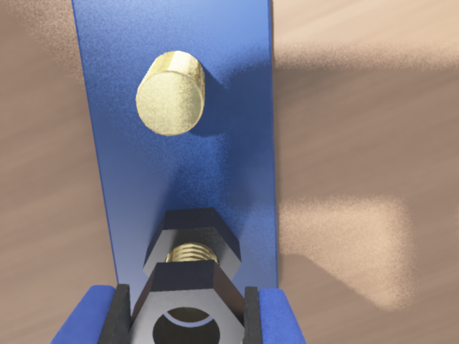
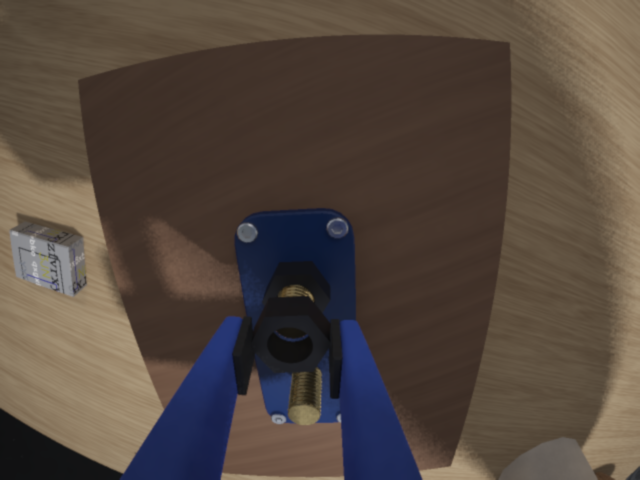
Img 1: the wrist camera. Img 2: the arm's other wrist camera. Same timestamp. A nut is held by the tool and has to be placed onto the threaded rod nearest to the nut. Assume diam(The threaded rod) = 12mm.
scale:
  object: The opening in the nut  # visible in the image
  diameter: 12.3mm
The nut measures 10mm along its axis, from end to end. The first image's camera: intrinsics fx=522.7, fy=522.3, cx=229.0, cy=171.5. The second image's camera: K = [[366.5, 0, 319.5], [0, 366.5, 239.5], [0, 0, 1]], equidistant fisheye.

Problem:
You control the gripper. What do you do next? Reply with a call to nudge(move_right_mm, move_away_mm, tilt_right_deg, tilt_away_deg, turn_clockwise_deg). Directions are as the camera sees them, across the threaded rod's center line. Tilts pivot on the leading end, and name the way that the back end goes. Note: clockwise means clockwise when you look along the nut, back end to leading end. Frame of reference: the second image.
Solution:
nudge(0.0, 0.0, -2, 0, 0)
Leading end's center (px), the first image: [189, 301]
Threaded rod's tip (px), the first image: [190, 300]
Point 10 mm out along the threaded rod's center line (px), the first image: [188, 332]
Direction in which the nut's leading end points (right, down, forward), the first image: [-0.01, -0.36, 0.93]
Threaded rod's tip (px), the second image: [292, 323]
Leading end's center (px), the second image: [292, 324]
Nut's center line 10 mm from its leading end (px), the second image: [290, 345]
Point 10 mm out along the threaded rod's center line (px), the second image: [288, 344]
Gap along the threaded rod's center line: 0.5 mm
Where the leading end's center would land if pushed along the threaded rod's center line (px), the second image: [292, 323]
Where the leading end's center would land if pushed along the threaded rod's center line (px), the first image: [190, 300]
